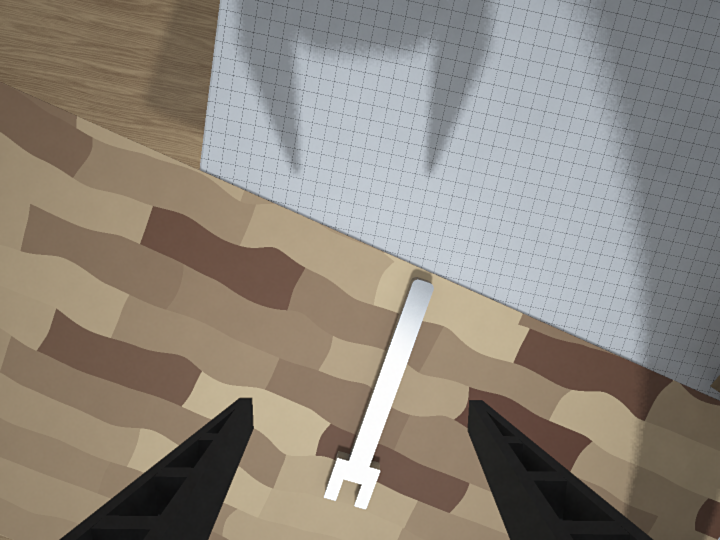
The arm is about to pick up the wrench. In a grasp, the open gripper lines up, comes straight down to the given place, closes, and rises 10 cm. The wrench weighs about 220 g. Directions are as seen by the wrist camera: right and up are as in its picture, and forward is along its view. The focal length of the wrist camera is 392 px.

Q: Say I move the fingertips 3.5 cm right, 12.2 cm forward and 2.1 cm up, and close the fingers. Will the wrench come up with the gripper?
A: No.
